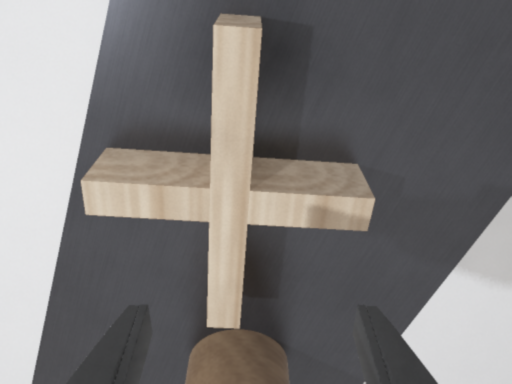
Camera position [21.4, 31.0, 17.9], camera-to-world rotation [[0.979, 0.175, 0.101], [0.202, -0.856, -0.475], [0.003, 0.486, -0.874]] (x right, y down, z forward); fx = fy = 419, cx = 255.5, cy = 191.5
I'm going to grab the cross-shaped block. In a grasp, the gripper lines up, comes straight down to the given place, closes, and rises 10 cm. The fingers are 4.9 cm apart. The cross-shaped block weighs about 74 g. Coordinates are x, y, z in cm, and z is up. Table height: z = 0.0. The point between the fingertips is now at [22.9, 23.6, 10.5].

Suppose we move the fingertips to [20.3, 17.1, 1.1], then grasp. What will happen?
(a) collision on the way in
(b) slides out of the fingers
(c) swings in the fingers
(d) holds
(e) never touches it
a

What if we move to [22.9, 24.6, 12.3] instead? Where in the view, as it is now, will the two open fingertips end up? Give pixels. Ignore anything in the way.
[135, 350] and [389, 350]

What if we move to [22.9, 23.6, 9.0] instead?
[163, 275] and [342, 276]

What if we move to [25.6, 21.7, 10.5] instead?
[246, 382] and [428, 383]

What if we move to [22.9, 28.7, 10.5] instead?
[174, 117] and [442, 118]
